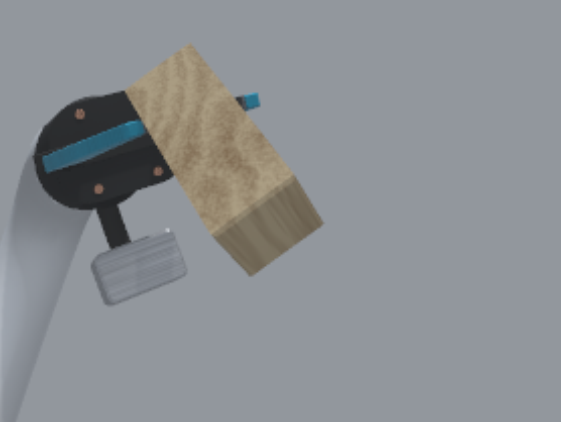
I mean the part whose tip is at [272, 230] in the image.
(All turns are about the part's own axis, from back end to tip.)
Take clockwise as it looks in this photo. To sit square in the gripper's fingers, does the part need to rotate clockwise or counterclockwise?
Clockwise

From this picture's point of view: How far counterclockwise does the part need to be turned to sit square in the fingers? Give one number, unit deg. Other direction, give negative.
-32

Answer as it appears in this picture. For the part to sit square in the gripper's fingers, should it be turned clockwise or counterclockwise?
Clockwise

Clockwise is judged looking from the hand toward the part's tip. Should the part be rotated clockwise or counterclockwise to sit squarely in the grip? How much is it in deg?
Counterclockwise, 32°
